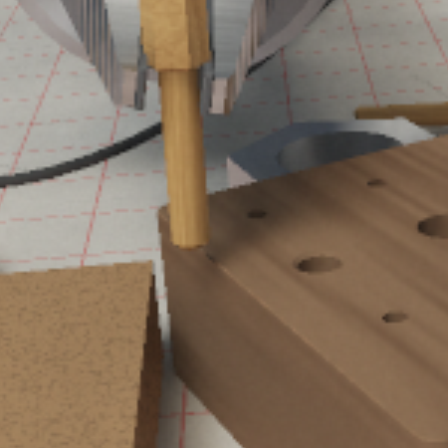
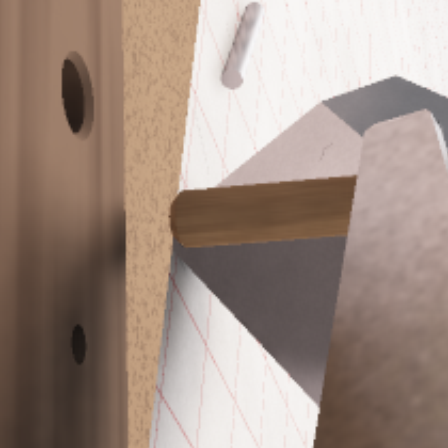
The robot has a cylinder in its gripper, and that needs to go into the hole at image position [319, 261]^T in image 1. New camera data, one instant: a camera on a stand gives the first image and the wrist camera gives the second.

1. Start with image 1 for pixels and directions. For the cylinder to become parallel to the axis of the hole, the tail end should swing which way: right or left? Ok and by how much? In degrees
1 degree left
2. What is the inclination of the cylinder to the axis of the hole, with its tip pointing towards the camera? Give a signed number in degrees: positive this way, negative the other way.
2
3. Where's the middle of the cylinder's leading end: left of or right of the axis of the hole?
Left
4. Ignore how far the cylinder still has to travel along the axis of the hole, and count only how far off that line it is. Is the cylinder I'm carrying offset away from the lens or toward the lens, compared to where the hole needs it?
It's offset away from the lens.
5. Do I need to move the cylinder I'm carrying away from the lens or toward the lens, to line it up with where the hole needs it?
I need to move it toward the lens.
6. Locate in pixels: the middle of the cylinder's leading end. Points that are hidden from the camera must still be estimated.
(191, 245)
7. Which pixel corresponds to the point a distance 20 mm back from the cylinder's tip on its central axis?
(181, 113)
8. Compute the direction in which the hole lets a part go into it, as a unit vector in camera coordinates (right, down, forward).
[0.08, 0.96, 0.28]
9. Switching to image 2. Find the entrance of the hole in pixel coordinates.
(78, 95)
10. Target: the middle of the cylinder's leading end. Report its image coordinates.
(175, 219)
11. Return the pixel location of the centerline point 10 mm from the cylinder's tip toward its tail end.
(274, 211)
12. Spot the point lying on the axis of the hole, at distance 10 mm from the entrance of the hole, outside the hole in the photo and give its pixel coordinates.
(187, 83)
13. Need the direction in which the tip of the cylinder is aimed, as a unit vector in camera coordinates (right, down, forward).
[-0.98, 0.10, 0.18]
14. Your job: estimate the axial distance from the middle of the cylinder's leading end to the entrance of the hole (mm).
4
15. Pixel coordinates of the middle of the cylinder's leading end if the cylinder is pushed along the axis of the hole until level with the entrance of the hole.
(138, 223)
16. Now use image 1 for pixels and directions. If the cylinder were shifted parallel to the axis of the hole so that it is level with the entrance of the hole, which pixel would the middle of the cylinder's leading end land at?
(194, 269)
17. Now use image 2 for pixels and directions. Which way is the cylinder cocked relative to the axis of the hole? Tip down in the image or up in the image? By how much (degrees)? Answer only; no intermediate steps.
1 degree up
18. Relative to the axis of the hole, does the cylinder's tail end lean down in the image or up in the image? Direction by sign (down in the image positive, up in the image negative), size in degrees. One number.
1
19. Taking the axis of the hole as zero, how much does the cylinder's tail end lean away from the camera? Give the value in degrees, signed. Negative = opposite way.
-2
